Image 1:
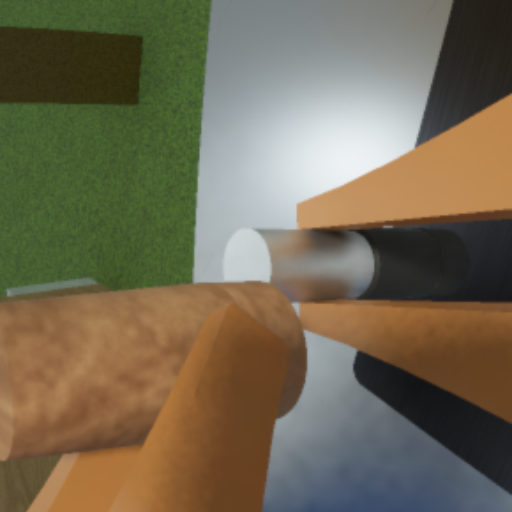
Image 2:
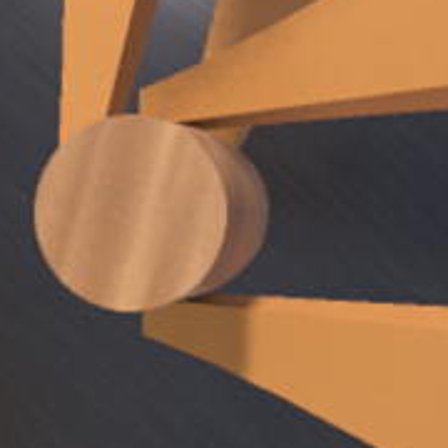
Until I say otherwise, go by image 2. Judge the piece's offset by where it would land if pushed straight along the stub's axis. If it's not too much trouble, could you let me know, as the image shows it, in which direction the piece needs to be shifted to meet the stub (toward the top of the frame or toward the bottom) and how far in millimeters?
Toward the bottom of the frame, 3.4 mm
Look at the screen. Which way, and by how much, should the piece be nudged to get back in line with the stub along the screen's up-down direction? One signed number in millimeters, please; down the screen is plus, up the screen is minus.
+3.4 mm
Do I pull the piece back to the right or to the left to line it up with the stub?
left
